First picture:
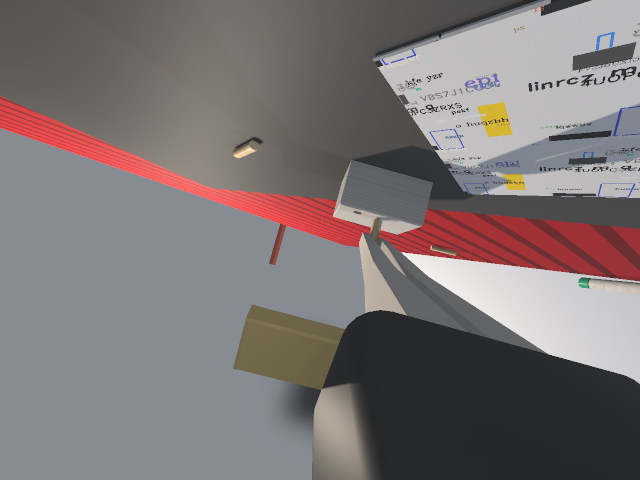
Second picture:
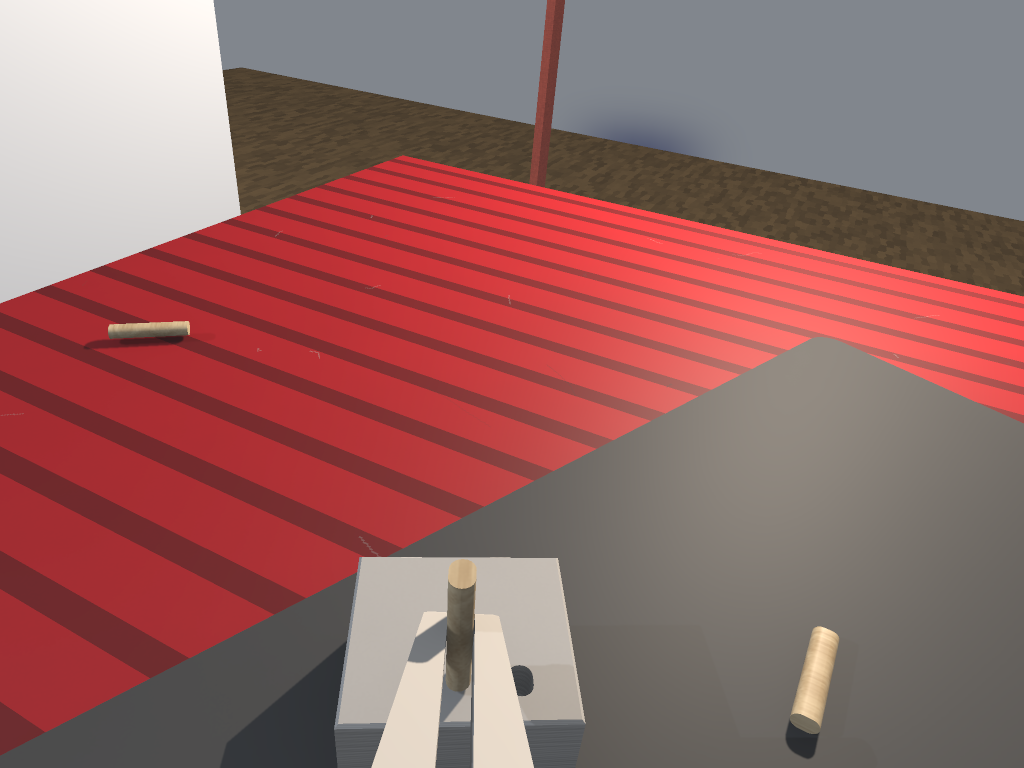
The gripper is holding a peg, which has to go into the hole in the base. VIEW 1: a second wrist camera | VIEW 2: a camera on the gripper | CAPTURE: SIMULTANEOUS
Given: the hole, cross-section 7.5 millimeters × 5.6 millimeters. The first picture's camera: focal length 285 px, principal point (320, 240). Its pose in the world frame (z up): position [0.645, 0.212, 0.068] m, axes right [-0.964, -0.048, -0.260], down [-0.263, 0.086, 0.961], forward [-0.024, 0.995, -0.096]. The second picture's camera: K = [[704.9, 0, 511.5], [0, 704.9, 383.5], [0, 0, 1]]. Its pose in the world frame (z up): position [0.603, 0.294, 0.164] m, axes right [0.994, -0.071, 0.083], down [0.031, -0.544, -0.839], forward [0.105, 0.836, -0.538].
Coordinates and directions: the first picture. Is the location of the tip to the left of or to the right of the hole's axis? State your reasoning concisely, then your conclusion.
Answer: Tip at (377, 220), hole at (357, 212)
Gap along the axis ≈ 1.2 mm
Pushed straight in, it lands at (378, 218)
Its miss has a component of 21.3 px right
Scale that way ≈ 1.61 px/mm
Offset = 21.3 / 1.61 = 13.2 mm
So: Right
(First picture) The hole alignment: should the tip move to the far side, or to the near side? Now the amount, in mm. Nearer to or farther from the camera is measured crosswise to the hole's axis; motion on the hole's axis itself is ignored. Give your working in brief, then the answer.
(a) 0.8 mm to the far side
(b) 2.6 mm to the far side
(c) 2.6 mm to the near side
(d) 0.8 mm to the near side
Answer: The first picture: tip at (377, 220), hole at (357, 212)
The second picture: tip at (458, 676), hole at (520, 680)
Let g be the gap along the axis, d the offset away from the first picture's camera, and s the offset to the right in the first picture
s ≈ 13.2 mm
In the first picture it looks 1.6 mm out along the axis: 0.98 g + 0.22 d - 0.01 s = 1.6
In the second picture it looks -1.3 mm out along the axis: 0.57 g + 0.76 d - 0.3 s = -1.3
Solving: g = 1.2 mm, d = 2.6 mm
So: c
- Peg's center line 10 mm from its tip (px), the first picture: (374, 235)
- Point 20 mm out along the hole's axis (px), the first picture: (349, 243)
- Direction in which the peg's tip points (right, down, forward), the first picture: [0.24, -0.97, 0.10]
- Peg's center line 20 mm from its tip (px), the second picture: (460, 614)
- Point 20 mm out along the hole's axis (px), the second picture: (529, 619)
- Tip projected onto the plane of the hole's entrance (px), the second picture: (458, 679)
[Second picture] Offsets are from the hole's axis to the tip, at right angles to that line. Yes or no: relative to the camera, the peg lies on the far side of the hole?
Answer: No
